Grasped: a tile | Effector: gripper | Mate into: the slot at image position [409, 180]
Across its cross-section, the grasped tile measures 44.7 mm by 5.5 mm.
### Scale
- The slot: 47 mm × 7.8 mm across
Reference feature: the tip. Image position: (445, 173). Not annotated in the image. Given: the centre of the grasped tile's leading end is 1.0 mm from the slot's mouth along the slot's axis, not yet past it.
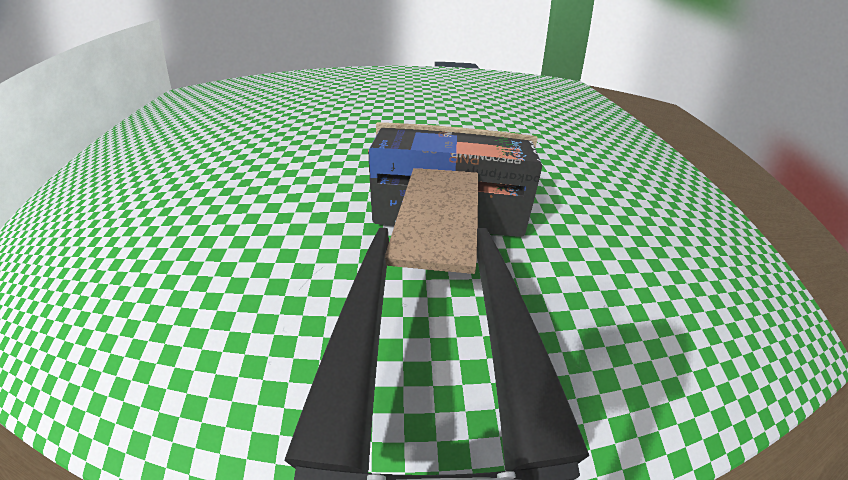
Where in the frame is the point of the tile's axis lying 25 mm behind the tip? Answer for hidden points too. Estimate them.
(442, 192)
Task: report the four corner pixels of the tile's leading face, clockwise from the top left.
(413, 168), (478, 172), (477, 179), (413, 174)
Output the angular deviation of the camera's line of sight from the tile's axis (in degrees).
30
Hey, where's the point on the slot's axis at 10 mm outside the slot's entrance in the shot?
(407, 188)
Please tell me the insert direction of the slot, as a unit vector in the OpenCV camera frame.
[0.09, -0.64, 0.76]
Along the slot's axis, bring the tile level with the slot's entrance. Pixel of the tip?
(445, 172)
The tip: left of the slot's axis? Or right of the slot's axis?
Right
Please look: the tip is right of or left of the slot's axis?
Right
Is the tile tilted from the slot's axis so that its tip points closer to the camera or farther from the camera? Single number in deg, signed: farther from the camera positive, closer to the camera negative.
-1
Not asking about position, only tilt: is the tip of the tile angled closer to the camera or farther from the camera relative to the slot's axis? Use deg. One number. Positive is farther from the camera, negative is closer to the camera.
-1
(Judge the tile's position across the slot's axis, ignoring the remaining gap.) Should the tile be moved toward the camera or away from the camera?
away from the camera
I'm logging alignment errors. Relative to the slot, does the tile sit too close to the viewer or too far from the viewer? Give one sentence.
It sits too close to the viewer.
